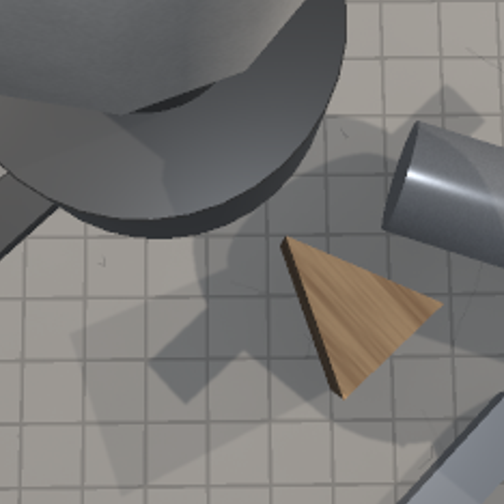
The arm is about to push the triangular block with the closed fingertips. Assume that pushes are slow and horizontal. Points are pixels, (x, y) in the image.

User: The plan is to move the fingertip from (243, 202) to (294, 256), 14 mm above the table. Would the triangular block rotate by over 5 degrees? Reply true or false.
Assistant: false
